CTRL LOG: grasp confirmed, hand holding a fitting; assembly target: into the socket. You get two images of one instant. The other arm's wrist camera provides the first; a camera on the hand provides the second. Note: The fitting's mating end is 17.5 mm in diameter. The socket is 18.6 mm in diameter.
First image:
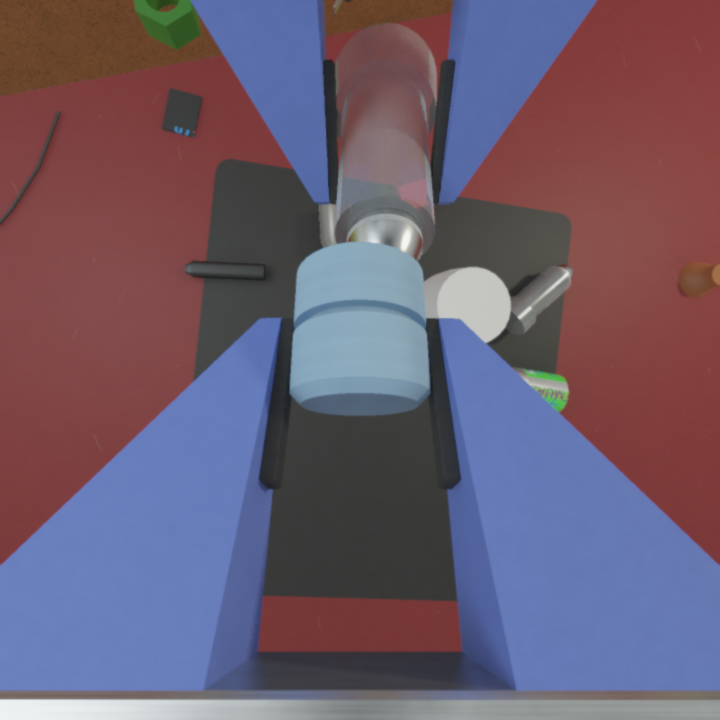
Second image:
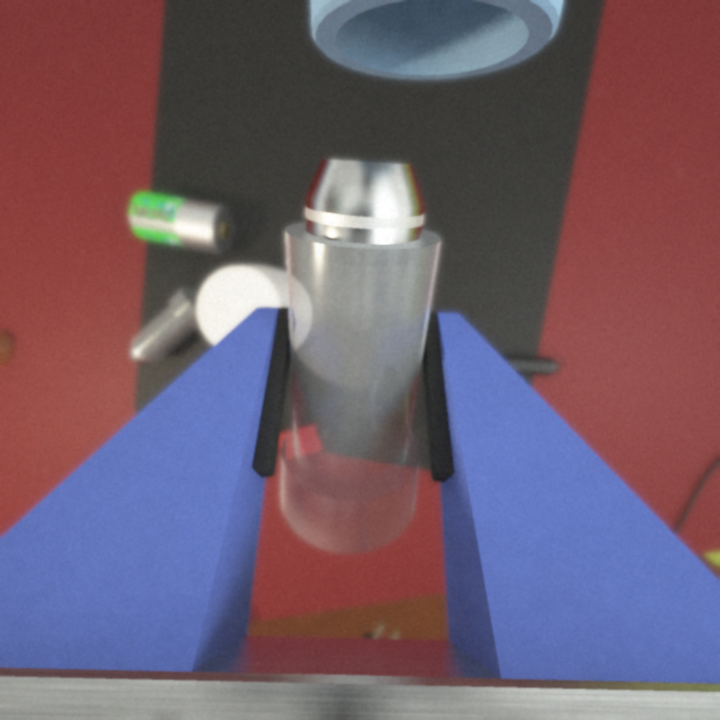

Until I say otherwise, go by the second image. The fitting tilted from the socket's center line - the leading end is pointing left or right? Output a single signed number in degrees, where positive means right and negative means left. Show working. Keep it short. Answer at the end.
Leading end at [367, 161]
50 mm back along its center line: [351, 435]
If it were straight, that would be at [357, 450]
The difference has a component of 7.4 px left
At about 4.92 px/mm, that's 7.4 / 4.92 = 1.5 mm
Its tail end leans asin(1.5 / 50) = 2° that way, so its leading end points right
Answer: 2
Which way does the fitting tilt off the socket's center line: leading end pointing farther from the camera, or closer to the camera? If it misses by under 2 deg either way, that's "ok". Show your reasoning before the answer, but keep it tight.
If it were straight, the fitting would be seen about 85° from end-on
It's seen about 90° from end-on
Its tail end leans 90 - 85 = 5° farther from the camera, so its leading end points closer to the camera
Answer: closer
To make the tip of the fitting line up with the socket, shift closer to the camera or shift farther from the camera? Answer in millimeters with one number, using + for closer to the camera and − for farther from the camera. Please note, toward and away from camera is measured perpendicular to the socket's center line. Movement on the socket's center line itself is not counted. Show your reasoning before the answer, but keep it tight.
The second image: leading end at [367, 161], socket at [428, 45]
The first image: leading end at [384, 268], socket at [359, 279]
Let g be the gap along the axis, d the offset away from the second image's camera, and s the offset to the right in the second image
s ≈ -6.3 mm
In the second image it looks 12.0 mm out along the axis: 0.96 g + 0.29 d + 0.02 s = 12.0
In the first image it looks 2.3 mm out along the axis: 0.86 g - 0.51 d + 0.03 s = 2.3
Solving: g = 9.3 mm, d = 10.9 mm
Answer: 10.9
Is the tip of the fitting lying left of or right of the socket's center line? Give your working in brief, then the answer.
Leading end at [367, 161], socket at [428, 45]
Gap along the axis ≈ 9.4 mm
Pushed straight in, it lands at [370, 78]
Its miss has a component of 55.1 px left
Scale that way ≈ 8.76 px/mm
Offset = 55.1 / 8.76 = 6.3 mm
Answer: left
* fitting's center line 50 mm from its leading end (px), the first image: [384, 123]
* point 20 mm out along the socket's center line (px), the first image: [359, 193]
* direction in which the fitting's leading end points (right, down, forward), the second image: [0.06, -0.87, -0.49]
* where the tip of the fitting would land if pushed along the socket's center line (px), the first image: [385, 306]
